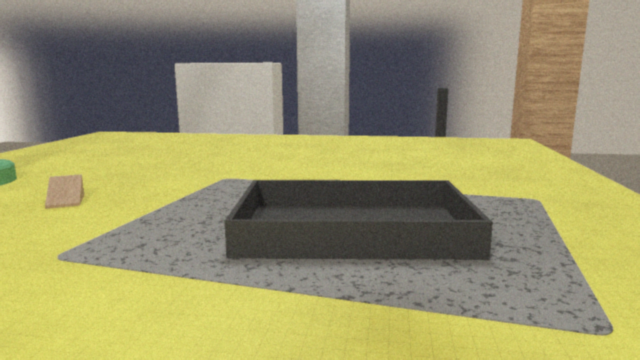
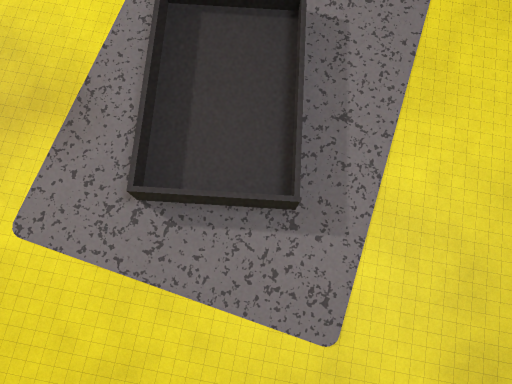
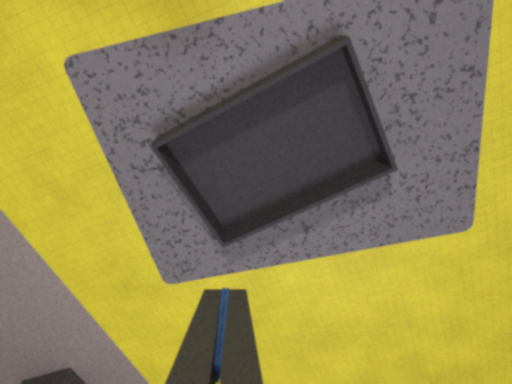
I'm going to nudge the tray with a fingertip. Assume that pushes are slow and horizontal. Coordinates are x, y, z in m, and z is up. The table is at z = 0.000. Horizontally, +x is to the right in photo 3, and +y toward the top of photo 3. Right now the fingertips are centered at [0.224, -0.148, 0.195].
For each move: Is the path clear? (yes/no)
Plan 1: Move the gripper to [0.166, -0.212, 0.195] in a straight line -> yes
